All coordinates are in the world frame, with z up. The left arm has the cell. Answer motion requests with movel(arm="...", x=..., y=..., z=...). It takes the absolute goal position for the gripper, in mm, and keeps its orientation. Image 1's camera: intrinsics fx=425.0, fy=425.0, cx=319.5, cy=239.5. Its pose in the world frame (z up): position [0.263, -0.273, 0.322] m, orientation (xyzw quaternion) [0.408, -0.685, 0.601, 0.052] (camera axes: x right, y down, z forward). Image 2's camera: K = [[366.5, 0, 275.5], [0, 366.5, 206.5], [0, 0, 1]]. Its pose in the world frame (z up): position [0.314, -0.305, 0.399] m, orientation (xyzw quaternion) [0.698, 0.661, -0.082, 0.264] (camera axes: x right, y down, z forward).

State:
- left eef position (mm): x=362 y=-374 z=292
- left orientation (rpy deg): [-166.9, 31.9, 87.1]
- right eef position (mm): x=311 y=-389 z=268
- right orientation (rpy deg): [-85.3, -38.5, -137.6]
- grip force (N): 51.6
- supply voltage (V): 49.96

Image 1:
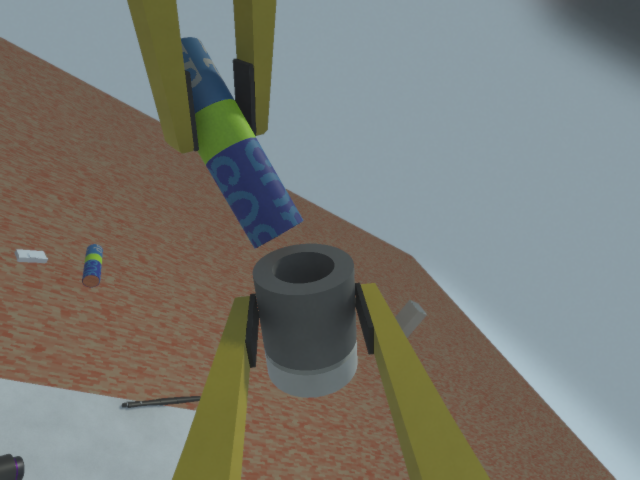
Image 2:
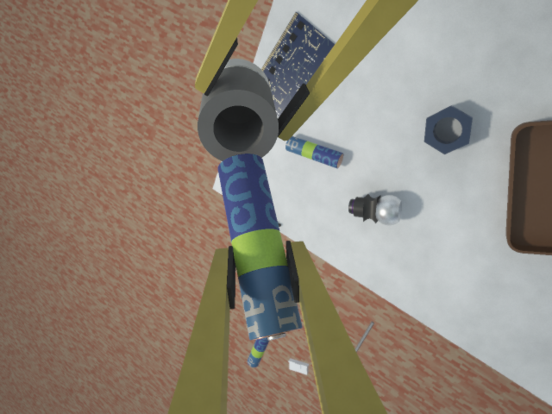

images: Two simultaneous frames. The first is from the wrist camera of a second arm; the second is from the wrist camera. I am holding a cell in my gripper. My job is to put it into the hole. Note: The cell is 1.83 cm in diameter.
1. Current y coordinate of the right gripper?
-389
